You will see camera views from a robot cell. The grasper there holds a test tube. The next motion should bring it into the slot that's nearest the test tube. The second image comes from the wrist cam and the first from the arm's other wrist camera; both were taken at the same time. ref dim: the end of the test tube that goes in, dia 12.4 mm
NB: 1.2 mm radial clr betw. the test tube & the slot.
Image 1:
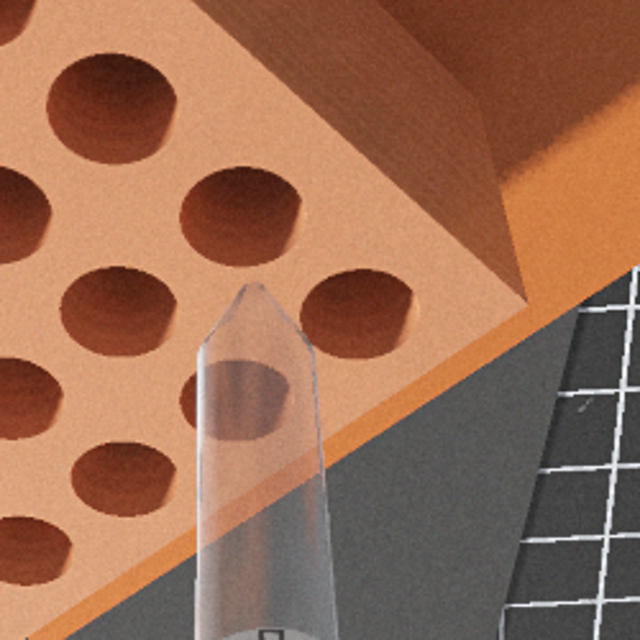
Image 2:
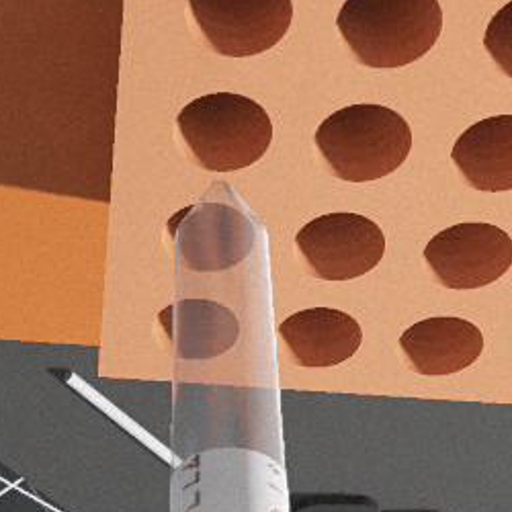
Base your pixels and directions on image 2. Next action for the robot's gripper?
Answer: It's lined up and straight, so push it straight in.
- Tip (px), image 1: [253, 292]
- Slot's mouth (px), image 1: [242, 218]
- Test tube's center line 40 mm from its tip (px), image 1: [264, 577]
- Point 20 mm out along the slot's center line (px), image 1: [245, 329]
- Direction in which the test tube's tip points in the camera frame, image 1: [0.00, -0.63, 0.78]
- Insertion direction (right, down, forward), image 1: [0.01, -0.62, 0.79]
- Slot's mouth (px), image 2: [222, 133]
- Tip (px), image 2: [219, 188]
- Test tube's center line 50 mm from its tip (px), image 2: [228, 481]
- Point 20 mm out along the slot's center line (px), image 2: [225, 221]
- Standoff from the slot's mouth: 13.9 mm
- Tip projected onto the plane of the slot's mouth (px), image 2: [217, 129]
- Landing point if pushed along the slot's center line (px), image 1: [251, 217]
